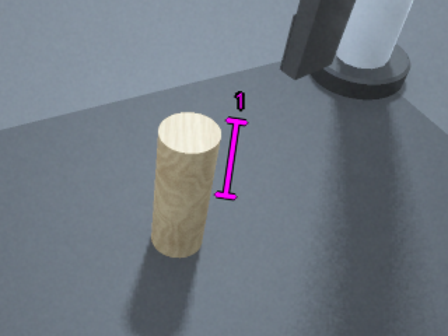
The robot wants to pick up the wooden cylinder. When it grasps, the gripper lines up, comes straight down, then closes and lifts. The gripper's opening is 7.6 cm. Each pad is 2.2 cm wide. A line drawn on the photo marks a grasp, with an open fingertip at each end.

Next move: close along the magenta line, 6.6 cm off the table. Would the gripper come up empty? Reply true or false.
true
